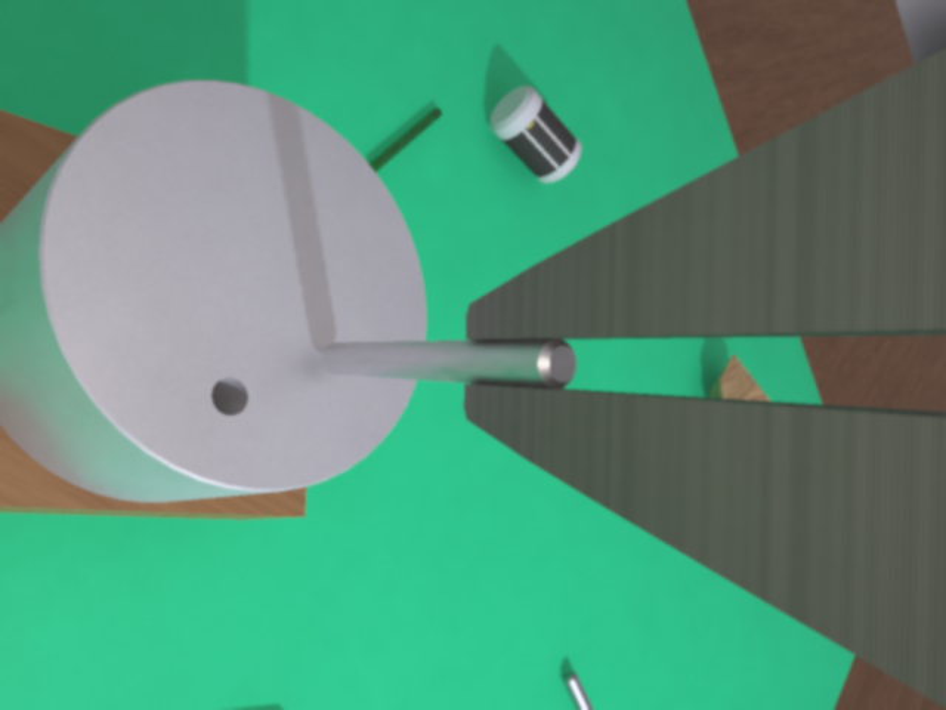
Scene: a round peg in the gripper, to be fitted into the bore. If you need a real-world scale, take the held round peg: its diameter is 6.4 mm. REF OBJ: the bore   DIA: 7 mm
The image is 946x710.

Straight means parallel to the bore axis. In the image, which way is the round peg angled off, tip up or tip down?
Tip up
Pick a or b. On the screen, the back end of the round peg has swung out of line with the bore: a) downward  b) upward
a
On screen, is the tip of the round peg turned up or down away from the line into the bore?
up
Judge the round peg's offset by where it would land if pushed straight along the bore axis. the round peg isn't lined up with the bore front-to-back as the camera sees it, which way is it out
back, away from the camera
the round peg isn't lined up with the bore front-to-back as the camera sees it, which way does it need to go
forward, toward the camera
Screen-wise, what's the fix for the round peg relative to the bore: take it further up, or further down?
Take it further down on the screen.
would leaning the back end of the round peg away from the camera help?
yes
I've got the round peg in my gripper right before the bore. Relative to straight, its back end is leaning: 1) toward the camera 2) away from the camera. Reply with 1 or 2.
1
